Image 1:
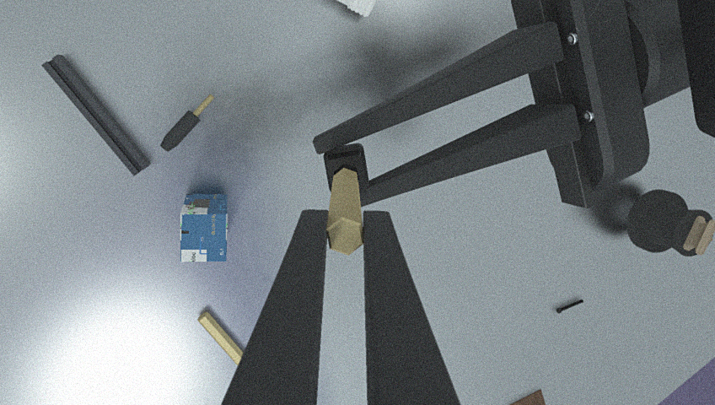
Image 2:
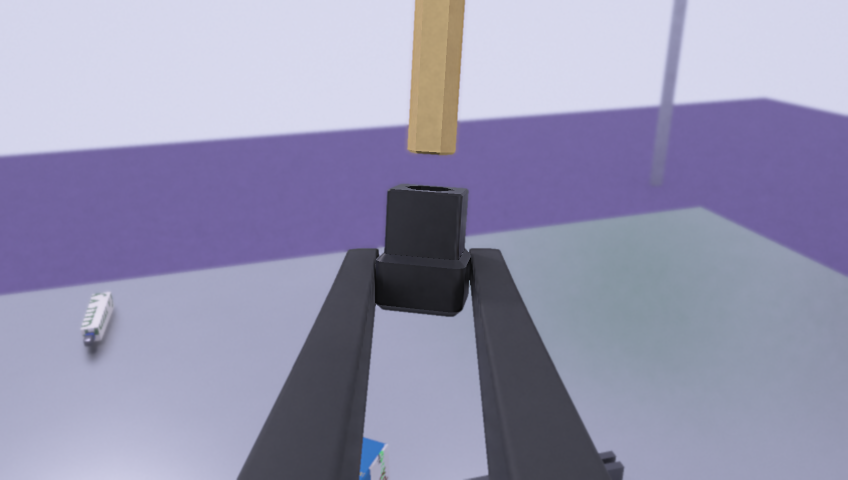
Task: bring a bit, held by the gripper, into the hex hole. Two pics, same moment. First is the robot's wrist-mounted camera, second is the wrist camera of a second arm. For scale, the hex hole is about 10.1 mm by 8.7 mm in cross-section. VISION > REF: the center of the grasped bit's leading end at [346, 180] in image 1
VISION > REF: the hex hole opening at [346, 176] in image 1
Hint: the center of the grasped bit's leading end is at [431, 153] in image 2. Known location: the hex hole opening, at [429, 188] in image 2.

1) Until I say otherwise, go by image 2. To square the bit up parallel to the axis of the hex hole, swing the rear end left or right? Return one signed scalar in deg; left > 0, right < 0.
0
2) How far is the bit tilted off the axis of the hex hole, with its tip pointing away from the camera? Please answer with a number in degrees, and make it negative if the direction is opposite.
0
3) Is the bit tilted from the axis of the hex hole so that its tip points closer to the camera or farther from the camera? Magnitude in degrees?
0°
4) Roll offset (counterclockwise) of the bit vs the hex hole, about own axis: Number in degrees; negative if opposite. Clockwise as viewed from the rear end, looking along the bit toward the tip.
0
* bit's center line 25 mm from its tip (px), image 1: [345, 196]
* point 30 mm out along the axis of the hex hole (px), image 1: [346, 194]
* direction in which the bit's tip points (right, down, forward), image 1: [-0.02, -0.24, 0.97]
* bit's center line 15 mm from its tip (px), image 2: [435, 75]
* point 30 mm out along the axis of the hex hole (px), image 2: [438, 31]
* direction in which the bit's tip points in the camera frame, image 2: [-0.06, 0.98, 0.19]
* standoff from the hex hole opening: 6.8 mm
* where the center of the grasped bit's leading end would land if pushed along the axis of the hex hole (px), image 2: [429, 188]
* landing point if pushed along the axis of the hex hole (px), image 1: [346, 176]
